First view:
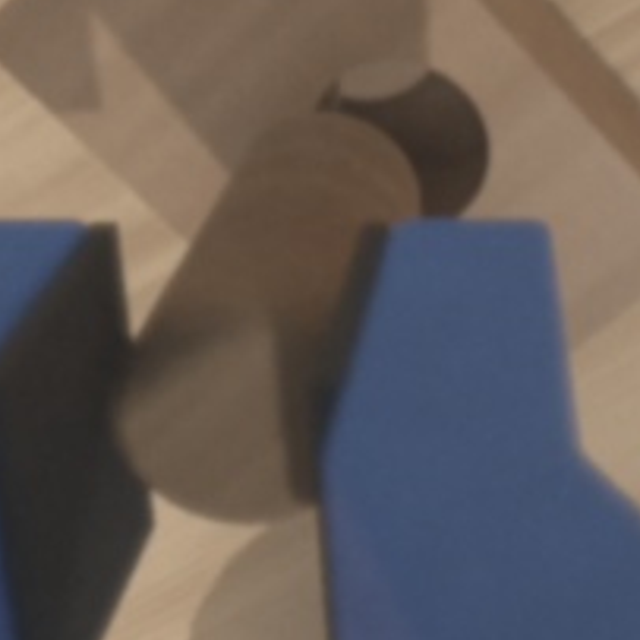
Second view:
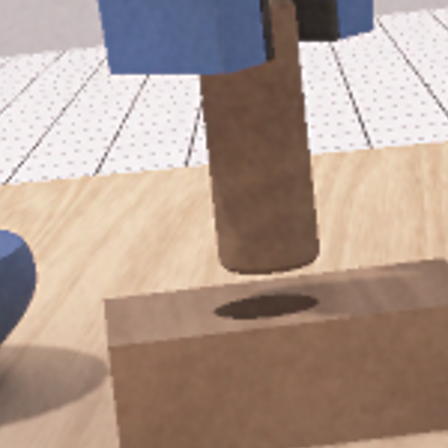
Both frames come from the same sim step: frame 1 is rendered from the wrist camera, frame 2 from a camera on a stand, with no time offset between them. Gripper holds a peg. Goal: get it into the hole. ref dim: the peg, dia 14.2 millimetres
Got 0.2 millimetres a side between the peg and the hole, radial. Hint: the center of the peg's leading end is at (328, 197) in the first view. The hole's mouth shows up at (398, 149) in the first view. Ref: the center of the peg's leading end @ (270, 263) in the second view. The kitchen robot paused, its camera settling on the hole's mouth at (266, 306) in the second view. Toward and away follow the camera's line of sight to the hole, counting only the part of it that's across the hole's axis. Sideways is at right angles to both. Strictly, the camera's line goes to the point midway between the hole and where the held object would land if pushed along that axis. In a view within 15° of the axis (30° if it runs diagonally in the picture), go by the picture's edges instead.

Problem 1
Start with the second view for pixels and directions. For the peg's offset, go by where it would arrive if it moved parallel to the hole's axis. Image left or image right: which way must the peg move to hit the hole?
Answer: Image left
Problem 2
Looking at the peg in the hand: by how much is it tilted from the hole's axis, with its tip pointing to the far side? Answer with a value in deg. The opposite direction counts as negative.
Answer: 2
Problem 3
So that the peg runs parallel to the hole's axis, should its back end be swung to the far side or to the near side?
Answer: far side
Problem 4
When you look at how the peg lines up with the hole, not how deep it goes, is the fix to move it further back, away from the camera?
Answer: No
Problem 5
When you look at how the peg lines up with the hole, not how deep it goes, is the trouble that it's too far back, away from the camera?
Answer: Yes
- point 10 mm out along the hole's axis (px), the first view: (380, 196)
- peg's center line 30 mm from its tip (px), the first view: (256, 370)
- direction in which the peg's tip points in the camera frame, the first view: [0.00, -0.41, 0.91]
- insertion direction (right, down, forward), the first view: [0.03, -0.44, 0.90]
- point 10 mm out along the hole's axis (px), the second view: (258, 235)
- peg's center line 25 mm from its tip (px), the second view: (251, 88)
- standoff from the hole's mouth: 4.9 mm
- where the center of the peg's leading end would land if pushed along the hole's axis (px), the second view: (274, 297)
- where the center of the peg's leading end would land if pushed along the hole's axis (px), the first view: (339, 174)
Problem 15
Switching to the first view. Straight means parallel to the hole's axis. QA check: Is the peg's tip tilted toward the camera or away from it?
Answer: The tip is tilted 2° away from the camera.
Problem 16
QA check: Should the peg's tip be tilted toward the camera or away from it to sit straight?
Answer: The tip should be tilted 2° toward the camera.
